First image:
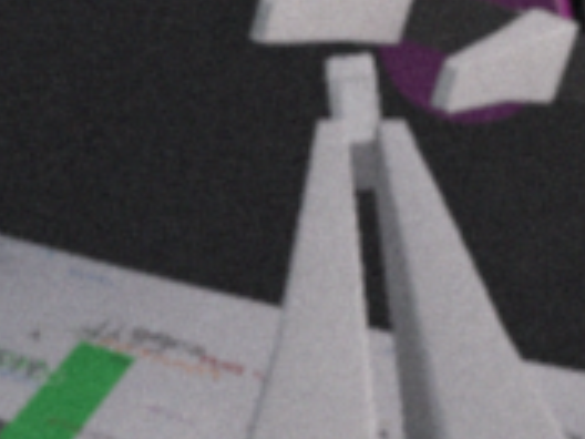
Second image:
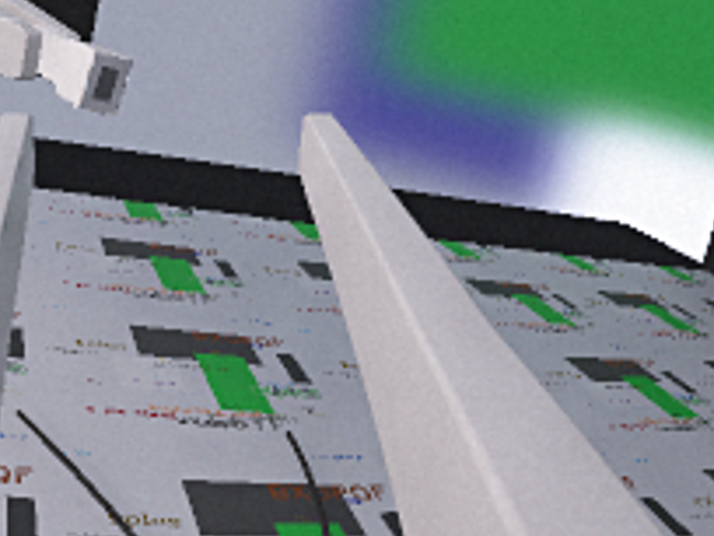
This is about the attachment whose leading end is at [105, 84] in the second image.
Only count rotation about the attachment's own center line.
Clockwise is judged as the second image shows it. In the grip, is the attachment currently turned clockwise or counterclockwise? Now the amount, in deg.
Clockwise, 7.2°
